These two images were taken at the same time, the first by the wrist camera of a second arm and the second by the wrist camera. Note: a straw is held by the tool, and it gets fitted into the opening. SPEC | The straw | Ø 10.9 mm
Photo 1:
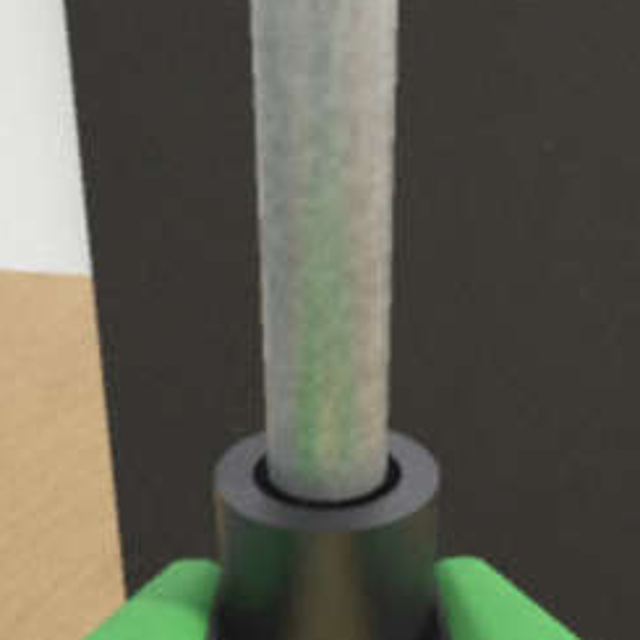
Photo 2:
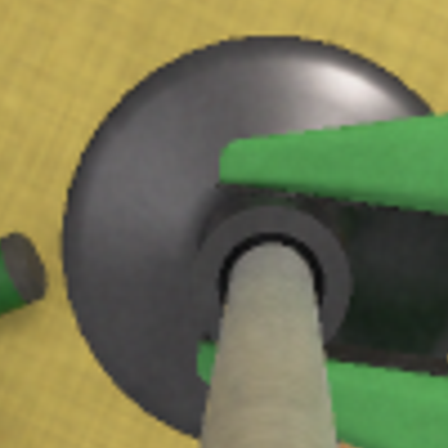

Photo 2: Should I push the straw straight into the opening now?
Yes. It's lined up and straight, so push it straight in.
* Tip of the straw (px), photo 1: [327, 470]
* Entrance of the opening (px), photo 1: [327, 471]
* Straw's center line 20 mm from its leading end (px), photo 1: [325, 262]
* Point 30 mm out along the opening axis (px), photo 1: [325, 142]
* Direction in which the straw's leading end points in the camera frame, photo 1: [-0.01, 0.88, 0.47]
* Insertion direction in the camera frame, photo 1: [-0.01, 0.88, 0.47]
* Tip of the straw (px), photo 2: [271, 285]
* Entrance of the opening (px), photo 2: [271, 285]
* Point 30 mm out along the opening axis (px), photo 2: [270, 322]
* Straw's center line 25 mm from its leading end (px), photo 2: [270, 315]
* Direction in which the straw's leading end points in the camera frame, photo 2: [-0.02, -0.15, 0.99]
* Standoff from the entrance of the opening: 0.2 mm
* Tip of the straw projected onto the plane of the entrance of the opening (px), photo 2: [271, 285]
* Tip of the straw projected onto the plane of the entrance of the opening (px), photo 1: [327, 471]

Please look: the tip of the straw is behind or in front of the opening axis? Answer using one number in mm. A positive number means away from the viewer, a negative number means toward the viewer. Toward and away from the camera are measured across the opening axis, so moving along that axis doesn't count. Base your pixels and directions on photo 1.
0.0
